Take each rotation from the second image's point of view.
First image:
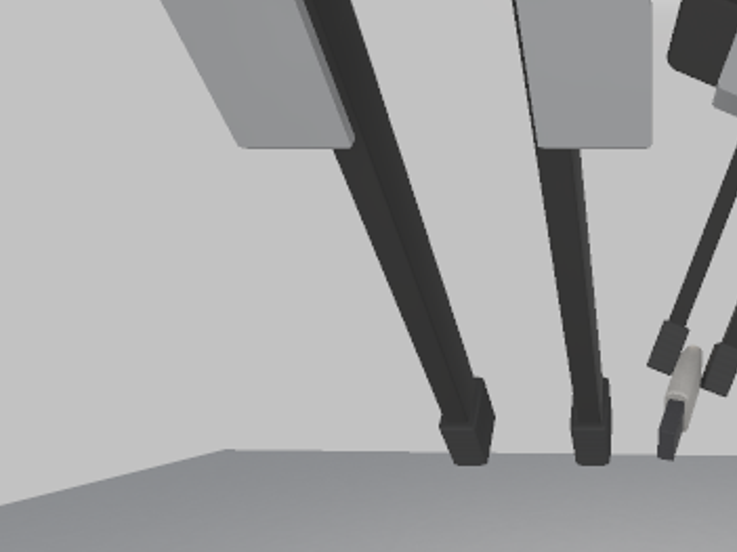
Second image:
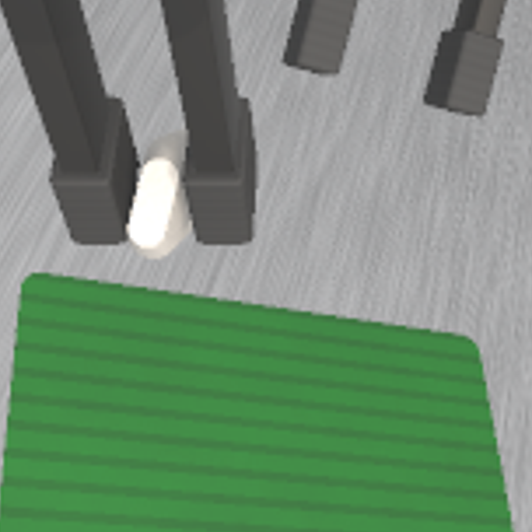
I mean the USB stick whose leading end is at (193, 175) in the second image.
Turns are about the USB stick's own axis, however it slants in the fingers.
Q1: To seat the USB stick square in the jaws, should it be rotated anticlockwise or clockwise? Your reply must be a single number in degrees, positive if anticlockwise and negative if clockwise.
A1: 15

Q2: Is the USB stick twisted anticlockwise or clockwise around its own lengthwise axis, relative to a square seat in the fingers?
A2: Clockwise

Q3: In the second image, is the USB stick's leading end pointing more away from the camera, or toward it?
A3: Away
